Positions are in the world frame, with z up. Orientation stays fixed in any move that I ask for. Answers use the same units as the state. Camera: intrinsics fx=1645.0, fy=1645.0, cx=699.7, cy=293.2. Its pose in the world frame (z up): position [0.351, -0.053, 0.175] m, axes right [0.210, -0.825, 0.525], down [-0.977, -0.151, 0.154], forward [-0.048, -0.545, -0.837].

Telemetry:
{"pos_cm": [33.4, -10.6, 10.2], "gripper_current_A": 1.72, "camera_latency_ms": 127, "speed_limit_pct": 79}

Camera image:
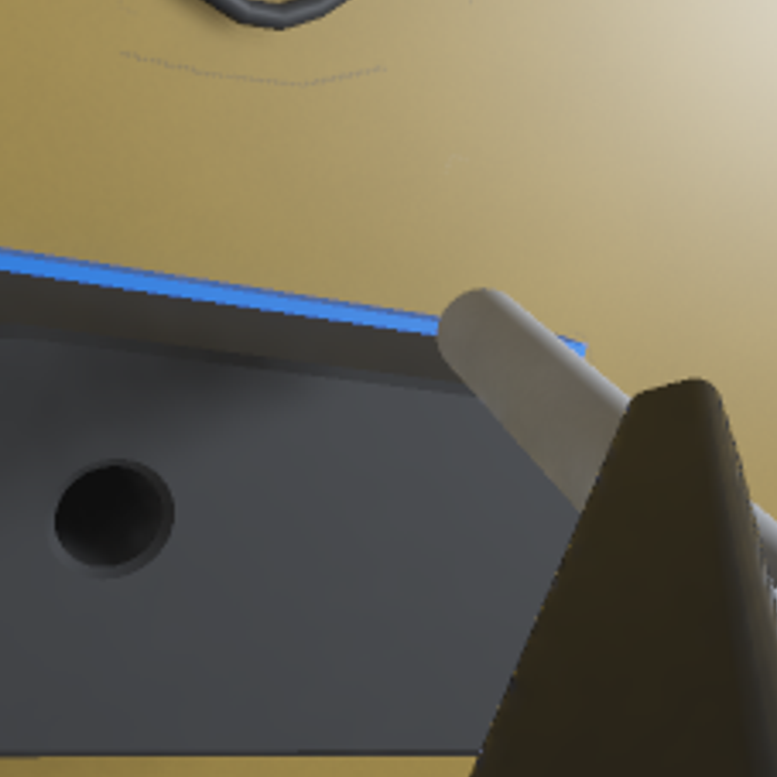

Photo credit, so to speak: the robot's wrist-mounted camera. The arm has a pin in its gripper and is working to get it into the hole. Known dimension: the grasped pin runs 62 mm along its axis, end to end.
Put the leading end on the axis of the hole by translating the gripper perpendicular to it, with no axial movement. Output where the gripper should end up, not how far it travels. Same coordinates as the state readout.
[31.3, -8.3, 10.2]
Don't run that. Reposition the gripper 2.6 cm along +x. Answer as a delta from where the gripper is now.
[2.6, 0.0, 0.0]
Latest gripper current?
1.72 A
